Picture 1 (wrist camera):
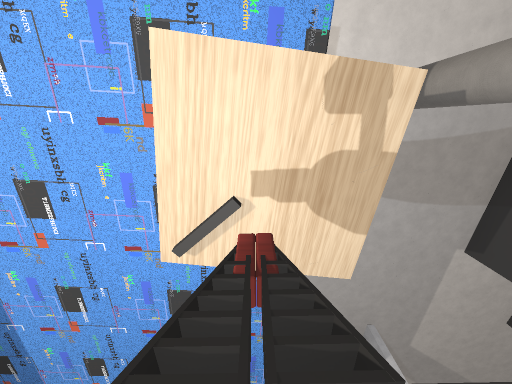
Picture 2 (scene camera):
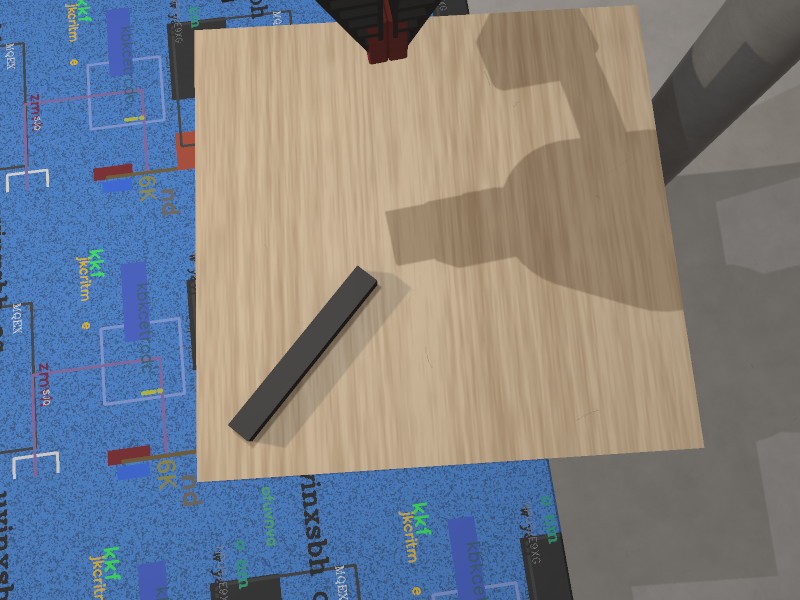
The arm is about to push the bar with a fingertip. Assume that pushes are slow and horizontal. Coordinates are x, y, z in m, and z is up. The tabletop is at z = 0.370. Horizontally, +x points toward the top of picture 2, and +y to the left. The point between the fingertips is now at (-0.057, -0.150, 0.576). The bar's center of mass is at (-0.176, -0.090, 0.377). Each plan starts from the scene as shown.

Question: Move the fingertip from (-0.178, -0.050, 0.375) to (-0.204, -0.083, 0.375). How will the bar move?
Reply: It slides, and turns counterclockwise by about 25° (seen from above).

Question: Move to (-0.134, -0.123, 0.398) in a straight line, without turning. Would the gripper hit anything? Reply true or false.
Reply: false

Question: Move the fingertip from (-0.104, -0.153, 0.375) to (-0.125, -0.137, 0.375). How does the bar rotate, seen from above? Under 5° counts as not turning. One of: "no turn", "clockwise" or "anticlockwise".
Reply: no turn

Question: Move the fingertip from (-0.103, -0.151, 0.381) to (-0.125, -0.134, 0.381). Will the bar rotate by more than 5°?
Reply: No

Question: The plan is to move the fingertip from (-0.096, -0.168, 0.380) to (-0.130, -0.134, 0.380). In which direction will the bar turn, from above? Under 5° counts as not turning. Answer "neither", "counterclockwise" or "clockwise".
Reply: neither
